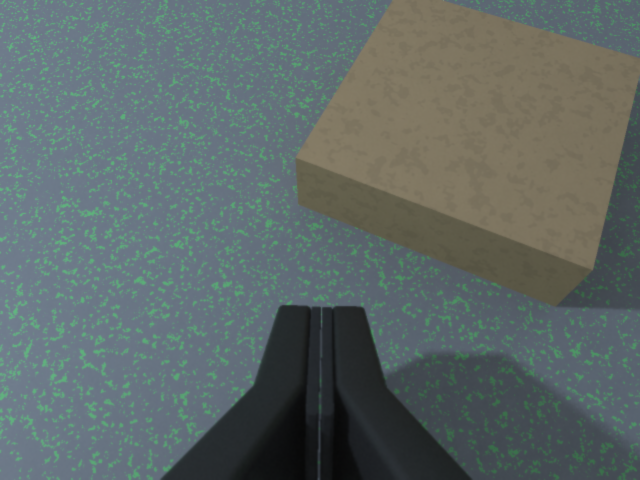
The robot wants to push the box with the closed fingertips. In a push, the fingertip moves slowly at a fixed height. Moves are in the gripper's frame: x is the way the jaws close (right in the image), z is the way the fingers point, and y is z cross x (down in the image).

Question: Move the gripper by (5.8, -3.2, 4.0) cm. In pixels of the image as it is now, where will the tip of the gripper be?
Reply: (548, 163)

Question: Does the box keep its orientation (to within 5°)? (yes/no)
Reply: no
